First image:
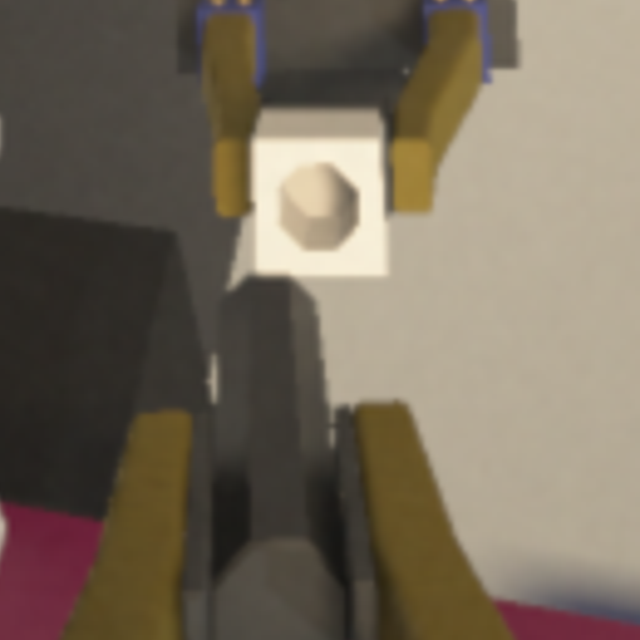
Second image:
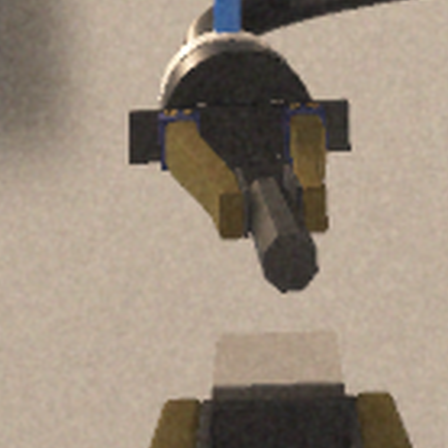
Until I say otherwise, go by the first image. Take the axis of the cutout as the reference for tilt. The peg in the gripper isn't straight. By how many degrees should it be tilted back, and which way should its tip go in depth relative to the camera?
2°, tip away from the camera

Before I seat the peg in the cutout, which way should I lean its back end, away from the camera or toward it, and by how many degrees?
Toward the camera, by 2 degrees.

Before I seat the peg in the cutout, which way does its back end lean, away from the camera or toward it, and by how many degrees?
Away from the camera, by 2 degrees.

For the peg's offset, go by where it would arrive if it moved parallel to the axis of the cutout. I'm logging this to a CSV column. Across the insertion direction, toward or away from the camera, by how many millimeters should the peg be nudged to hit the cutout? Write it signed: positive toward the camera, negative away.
-2

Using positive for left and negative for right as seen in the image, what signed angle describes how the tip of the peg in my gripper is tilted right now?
7°

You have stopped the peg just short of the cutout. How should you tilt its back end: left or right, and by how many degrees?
Left, 7°

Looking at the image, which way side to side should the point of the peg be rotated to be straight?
Right

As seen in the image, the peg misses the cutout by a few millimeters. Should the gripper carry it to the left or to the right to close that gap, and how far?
To the right, 5 mm
